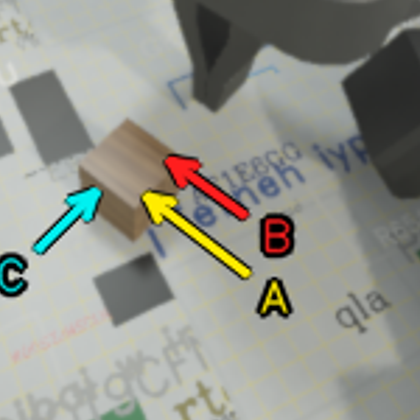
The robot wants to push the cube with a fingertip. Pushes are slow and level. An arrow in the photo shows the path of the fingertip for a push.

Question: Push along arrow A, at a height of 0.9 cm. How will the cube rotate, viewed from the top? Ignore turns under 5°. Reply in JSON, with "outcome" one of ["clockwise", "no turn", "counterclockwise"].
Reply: {"outcome": "no turn"}
